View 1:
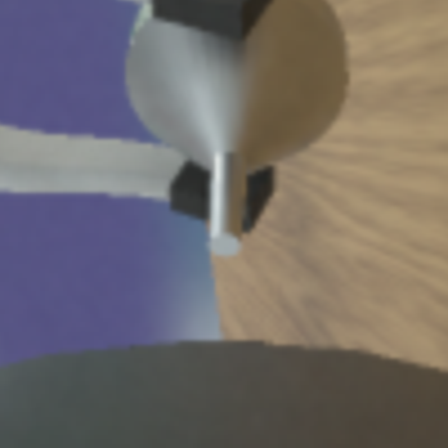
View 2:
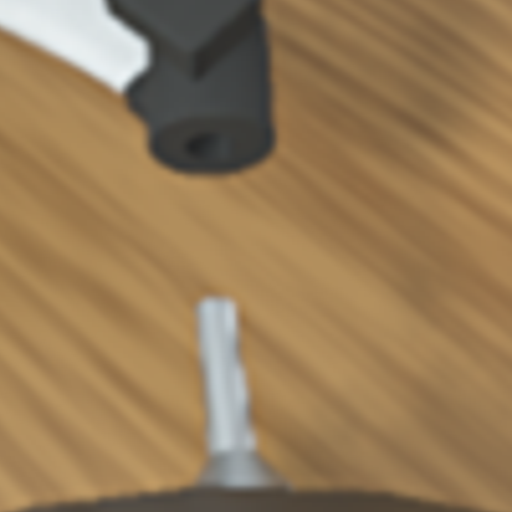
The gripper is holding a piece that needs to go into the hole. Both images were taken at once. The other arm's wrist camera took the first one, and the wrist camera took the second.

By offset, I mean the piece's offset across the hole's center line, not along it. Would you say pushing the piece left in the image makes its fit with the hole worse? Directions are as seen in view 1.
Yes
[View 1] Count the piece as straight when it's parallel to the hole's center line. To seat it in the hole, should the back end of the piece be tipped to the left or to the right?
left
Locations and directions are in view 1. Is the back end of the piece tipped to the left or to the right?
right
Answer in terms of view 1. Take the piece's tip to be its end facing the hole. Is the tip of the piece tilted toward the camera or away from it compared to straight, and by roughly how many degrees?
Toward the camera, 5°
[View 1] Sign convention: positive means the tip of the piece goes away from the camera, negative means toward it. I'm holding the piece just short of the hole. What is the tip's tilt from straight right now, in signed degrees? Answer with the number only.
-5
